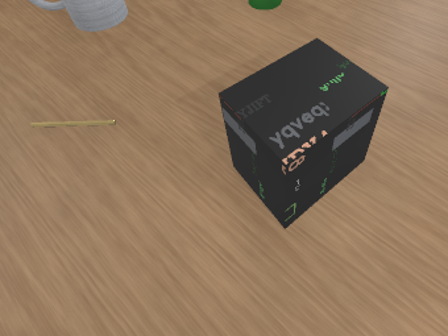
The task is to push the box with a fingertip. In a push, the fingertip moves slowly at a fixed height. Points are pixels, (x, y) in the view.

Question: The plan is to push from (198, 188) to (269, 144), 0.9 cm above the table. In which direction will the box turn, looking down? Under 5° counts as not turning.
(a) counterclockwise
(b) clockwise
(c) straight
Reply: b
